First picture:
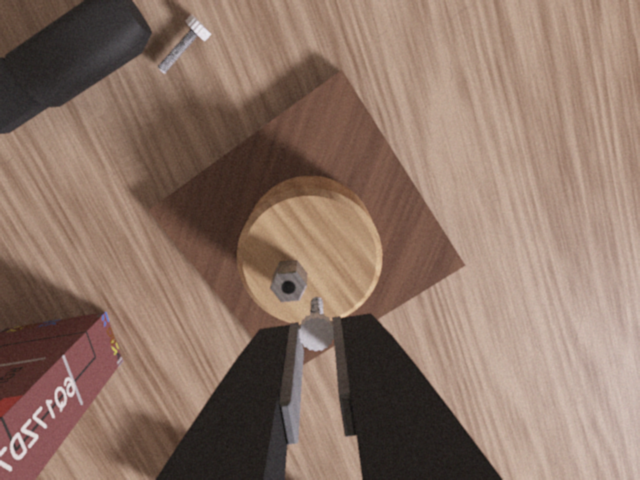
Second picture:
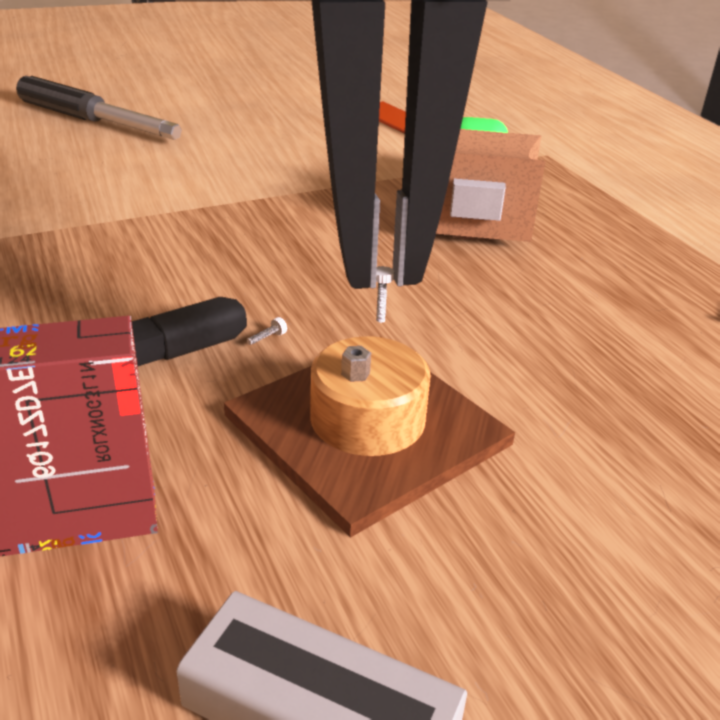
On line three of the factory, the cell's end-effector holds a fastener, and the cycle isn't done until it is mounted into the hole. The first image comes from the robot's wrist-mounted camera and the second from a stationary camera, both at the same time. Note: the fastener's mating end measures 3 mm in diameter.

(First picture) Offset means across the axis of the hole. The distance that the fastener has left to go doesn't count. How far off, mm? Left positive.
-7.3 mm

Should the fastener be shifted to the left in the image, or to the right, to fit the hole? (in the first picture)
It should be shifted to the left.

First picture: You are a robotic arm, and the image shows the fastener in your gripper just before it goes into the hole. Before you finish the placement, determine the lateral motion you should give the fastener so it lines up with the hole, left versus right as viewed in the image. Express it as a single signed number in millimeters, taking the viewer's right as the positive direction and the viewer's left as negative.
-7.3 mm

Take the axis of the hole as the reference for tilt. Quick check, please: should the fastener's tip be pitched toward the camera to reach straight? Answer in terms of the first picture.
Yes

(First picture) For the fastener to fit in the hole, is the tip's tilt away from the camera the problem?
Yes

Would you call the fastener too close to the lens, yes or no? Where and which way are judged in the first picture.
Yes

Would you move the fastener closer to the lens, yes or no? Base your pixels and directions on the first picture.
No
